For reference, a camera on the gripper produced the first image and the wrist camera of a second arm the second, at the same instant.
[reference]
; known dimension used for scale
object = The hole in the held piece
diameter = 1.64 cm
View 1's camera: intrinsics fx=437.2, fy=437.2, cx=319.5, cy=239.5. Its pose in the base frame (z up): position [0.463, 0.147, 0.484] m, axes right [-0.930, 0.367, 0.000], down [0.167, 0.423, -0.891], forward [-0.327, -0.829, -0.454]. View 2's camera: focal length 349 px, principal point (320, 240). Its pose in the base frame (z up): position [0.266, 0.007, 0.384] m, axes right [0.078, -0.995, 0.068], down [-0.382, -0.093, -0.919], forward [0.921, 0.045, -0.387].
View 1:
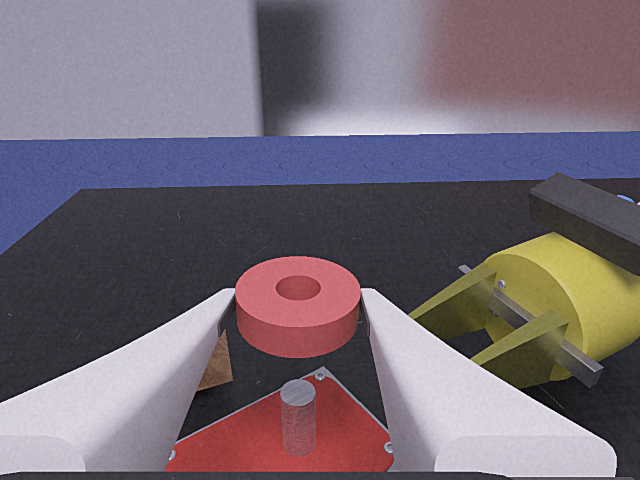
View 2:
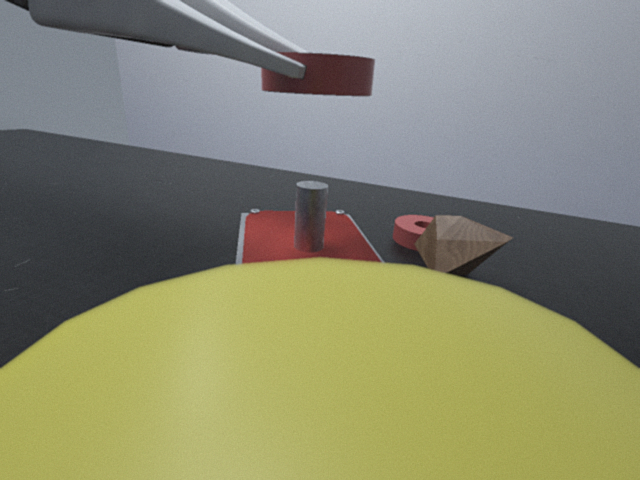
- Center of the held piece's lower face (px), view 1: (297, 316)
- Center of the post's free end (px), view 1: (297, 392)
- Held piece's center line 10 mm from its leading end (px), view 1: (298, 294)
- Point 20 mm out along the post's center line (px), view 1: (296, 355)
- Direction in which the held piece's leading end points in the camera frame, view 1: [-0.03, 0.89, 0.46]
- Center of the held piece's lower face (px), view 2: (316, 93)
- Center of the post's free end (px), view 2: (312, 184)
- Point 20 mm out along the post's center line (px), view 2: (315, 139)
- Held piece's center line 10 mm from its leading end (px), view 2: (317, 66)
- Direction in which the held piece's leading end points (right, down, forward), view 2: [-0.04, 0.91, 0.41]
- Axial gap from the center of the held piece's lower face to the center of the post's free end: 39 mm
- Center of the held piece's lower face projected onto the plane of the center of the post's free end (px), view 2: (311, 185)
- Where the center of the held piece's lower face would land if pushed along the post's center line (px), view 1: (300, 392)

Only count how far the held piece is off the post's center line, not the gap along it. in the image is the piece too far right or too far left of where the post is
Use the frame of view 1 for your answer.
too far right

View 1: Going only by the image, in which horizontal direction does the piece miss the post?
Rightward

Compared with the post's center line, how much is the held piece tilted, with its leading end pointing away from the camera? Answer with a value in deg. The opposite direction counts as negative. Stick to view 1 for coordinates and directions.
1

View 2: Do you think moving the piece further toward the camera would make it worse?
Yes

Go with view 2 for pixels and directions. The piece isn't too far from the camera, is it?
No, it isn't.
